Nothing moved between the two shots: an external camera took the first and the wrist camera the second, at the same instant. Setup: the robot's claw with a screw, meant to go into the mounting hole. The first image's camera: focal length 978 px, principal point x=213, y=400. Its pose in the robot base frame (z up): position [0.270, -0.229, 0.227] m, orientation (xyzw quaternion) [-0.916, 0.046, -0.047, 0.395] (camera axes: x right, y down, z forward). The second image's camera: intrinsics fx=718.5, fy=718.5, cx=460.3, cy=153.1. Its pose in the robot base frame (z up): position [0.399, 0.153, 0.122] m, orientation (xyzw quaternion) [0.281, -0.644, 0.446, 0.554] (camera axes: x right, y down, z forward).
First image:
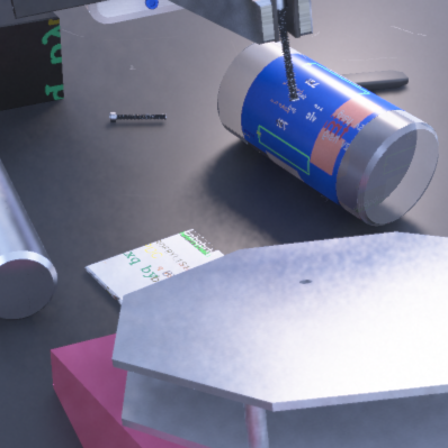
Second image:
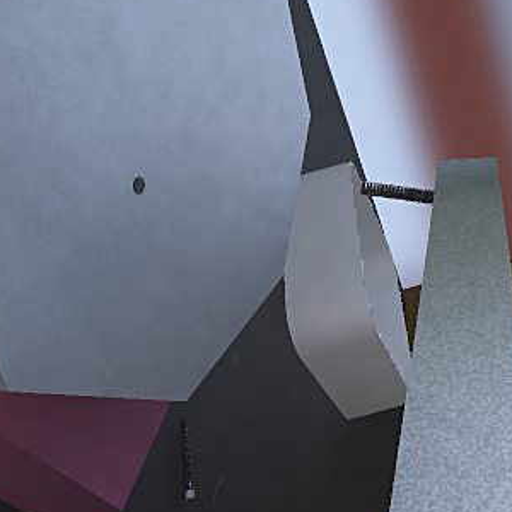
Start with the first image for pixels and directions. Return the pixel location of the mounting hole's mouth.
x=305, y=281

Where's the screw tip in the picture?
x=294, y=100

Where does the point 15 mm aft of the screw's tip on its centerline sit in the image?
x=285, y=44

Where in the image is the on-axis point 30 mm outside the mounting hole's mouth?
x=298, y=183

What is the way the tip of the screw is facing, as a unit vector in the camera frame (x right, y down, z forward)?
[0.19, 0.92, 0.33]

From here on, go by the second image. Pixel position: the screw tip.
x=362, y=187

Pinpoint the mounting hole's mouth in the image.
x=138, y=185

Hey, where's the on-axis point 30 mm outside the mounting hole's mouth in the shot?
x=260, y=187

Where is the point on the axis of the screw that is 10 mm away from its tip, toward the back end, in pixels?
x=408, y=193

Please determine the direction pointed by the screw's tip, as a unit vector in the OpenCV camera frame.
[-0.96, -0.11, 0.27]

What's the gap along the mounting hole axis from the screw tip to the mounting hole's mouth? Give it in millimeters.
53 mm

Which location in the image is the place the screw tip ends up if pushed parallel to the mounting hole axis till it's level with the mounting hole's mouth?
x=137, y=184

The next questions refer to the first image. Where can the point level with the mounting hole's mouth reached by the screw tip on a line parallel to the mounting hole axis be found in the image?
x=307, y=281

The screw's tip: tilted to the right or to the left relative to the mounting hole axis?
Right

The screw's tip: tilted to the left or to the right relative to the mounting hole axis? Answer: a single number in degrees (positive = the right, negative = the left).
5.4

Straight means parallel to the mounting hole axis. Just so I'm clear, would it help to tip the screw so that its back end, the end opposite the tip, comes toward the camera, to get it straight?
Yes

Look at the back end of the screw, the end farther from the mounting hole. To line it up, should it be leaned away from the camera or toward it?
Toward it

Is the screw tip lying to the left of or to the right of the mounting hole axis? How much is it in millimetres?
0 mm
